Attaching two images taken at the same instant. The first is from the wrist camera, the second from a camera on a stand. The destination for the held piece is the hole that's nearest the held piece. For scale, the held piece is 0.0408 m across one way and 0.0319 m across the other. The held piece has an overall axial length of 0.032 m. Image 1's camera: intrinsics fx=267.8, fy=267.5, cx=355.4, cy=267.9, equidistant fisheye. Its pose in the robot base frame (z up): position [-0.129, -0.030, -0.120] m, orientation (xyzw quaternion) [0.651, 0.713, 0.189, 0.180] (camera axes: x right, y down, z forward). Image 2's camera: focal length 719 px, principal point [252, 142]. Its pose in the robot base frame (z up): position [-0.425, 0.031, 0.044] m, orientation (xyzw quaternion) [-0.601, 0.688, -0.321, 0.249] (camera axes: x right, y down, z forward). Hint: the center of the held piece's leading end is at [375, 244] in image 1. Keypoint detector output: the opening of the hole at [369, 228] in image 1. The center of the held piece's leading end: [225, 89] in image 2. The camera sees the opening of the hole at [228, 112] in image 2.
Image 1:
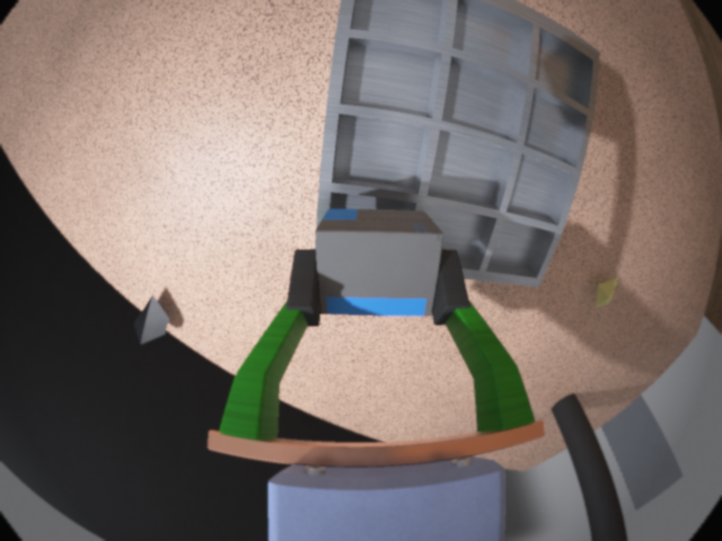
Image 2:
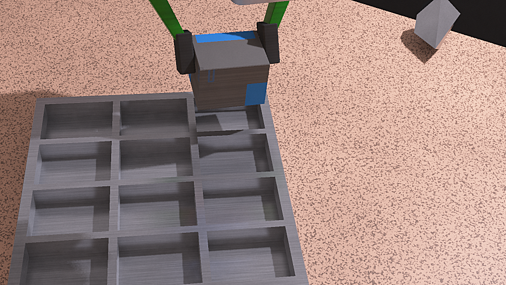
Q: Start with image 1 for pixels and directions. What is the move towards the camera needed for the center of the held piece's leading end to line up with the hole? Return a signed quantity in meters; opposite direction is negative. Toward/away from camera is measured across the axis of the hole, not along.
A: 0.0004
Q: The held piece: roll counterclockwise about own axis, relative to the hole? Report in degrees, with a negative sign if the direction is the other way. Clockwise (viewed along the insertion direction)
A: 7
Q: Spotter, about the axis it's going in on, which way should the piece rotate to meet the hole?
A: Clockwise
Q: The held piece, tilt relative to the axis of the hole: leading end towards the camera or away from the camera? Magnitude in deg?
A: away, 5°
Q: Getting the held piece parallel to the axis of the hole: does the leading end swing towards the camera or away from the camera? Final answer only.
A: towards
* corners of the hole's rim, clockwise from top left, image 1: [330, 192], [416, 203], [403, 261], [325, 253]
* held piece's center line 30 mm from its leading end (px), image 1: [378, 275]
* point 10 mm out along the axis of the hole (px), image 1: [370, 236]
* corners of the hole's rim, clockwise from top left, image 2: [193, 97], [258, 95], [265, 128], [196, 131]
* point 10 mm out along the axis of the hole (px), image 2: [228, 100]
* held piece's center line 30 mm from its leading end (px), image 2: [229, 51]
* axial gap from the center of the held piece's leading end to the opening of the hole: 0.0187 m
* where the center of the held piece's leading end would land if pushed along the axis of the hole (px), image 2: [225, 113]
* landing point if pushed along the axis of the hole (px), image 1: [373, 228]
